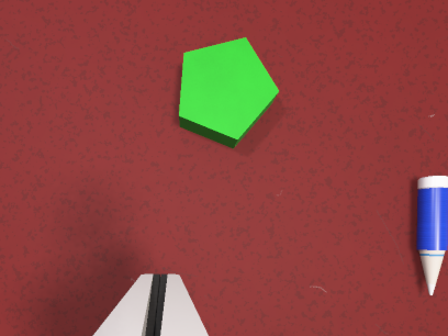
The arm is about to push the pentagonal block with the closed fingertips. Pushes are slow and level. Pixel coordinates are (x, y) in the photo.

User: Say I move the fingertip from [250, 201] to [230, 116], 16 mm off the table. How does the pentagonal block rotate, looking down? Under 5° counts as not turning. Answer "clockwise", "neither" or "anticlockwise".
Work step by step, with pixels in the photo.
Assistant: In the photo, it goes mostly up.
The center of mass is at [223, 94].
The push's line passes through the center of mass.
Pushing up, through the center of mass, slides it with almost no turn.
Answer: neither
